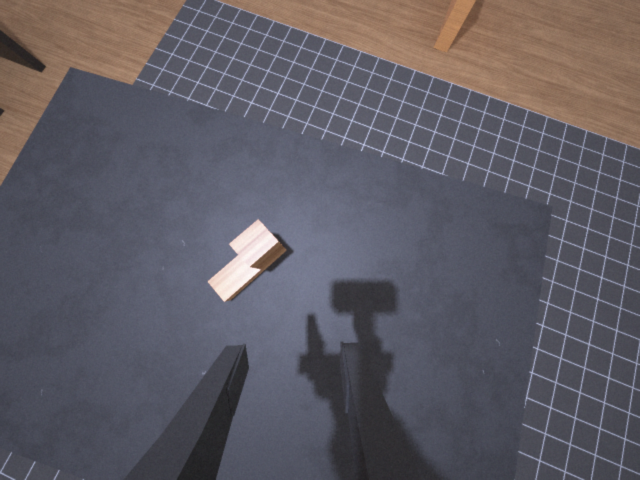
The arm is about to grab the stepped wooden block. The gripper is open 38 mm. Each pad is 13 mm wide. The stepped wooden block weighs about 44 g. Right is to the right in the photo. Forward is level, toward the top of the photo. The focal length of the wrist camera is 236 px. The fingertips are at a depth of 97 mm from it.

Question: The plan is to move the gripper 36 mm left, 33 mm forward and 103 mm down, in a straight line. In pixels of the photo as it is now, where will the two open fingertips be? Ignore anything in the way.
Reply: (242, 278) and (286, 277)

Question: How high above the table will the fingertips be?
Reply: 56 mm

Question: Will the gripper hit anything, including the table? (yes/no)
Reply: no

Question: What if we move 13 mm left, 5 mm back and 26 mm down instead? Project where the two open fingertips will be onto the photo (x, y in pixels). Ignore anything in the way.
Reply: (236, 349) and (310, 347)

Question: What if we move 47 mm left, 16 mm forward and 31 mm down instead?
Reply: (179, 308) and (249, 306)
